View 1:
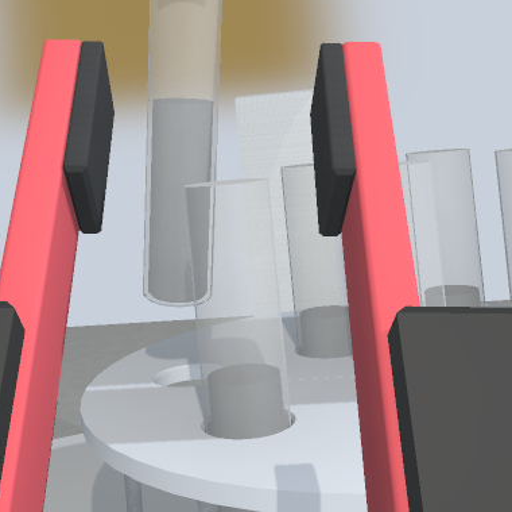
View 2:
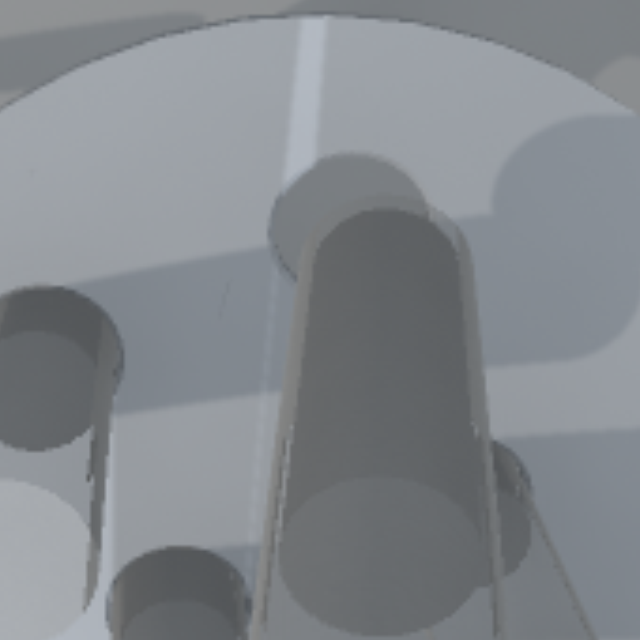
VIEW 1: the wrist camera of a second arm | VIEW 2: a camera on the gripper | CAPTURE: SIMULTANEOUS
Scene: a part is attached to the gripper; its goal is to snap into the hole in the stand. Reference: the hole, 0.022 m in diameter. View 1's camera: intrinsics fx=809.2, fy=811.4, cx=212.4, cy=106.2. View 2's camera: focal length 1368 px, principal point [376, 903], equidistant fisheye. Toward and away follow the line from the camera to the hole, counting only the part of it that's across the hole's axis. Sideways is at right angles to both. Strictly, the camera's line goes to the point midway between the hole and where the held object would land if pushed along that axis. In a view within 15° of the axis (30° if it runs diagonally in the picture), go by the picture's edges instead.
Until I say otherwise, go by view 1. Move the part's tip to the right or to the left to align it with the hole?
Right

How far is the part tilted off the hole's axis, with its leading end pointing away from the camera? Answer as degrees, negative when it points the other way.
8.6

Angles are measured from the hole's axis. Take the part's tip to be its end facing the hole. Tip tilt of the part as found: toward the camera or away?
As found, the tip is tilted 8.6° away from the camera.

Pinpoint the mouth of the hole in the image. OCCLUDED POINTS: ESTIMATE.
[190, 374]

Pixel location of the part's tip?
[177, 296]

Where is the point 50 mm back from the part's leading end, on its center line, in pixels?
[182, 134]

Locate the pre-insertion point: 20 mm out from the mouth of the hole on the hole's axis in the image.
[185, 308]

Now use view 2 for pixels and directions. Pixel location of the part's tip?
[386, 268]

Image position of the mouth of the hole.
[353, 231]

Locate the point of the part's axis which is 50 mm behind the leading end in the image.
[382, 495]

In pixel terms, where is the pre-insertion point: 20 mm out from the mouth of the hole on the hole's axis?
[371, 275]

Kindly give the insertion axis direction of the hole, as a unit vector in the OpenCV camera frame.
[-0.13, -0.70, 0.70]

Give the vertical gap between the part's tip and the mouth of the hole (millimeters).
24 mm

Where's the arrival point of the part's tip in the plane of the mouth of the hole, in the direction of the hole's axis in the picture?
[363, 217]

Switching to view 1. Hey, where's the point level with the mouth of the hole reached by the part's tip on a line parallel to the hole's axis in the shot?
[184, 374]

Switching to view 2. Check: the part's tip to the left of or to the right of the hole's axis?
Right
